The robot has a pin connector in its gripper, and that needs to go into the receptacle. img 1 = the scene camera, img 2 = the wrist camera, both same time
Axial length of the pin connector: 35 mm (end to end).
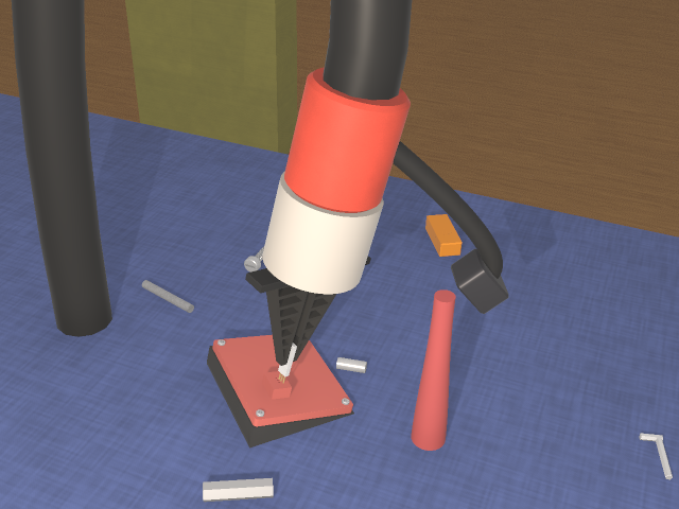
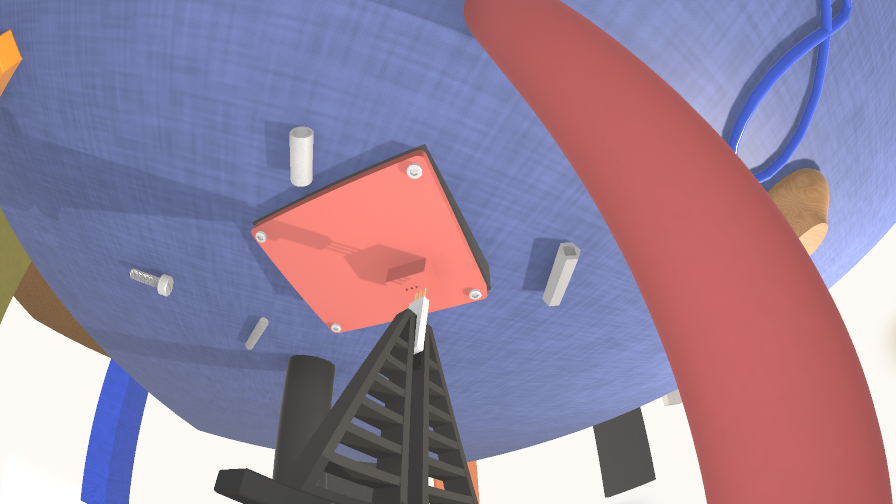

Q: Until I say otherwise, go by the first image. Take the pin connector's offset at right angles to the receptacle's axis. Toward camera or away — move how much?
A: 4.6 mm away from the camera.

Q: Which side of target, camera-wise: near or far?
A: Near.

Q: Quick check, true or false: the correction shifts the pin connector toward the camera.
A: False

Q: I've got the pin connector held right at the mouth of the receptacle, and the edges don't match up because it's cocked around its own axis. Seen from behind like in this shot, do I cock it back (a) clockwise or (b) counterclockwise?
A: a

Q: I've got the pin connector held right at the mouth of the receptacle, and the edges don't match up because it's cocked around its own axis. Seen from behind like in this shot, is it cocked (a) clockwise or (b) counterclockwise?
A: b

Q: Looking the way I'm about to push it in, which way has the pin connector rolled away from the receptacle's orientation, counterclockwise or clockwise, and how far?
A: Counterclockwise, 16°.

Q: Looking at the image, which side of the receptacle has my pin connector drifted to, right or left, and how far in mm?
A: Right, 2.6 mm

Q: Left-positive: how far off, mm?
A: -2.6 mm
